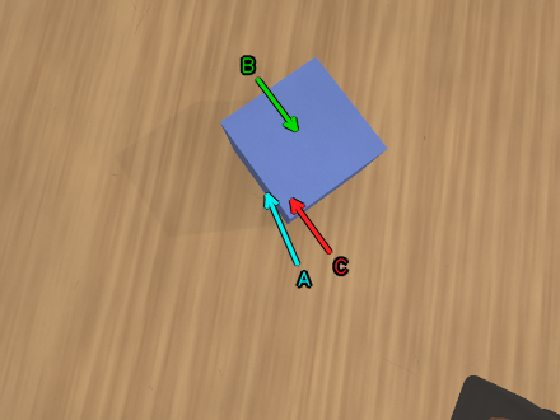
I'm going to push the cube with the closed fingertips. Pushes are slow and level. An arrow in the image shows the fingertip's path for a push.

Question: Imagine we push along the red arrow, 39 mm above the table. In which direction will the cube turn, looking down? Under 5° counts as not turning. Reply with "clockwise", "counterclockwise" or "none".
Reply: clockwise
